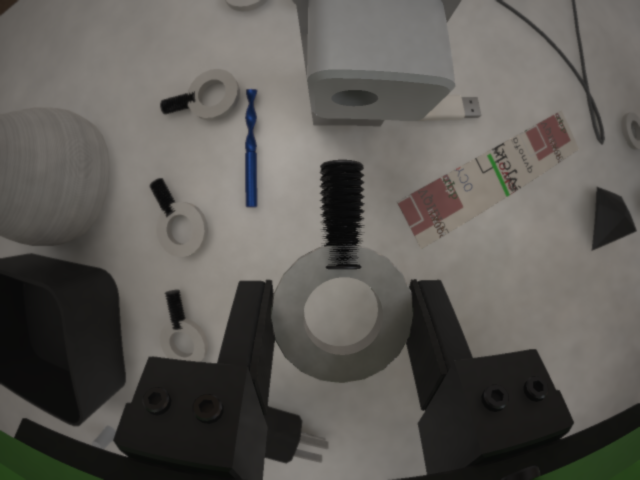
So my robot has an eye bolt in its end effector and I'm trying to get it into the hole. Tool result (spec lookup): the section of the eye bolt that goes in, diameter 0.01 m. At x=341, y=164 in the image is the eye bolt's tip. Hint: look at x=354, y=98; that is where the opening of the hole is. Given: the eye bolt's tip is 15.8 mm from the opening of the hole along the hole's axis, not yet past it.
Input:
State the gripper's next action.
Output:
Swing the eye bolt's tail end 5 degrees farther from the camera, pivoting on its tip. Move the eye bolt 3 mm right. Then slide it straight in.

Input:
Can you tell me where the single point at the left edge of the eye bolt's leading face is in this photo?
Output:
x=320, y=165

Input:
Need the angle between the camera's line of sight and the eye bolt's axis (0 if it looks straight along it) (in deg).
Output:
76 degrees

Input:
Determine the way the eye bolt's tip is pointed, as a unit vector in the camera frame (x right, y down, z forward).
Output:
[0.00, -1.00, -0.01]

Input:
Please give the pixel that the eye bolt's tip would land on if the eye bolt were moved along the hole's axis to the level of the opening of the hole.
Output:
x=341, y=98

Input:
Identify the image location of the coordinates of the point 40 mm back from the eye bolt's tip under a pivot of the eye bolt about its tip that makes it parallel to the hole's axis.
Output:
x=340, y=339
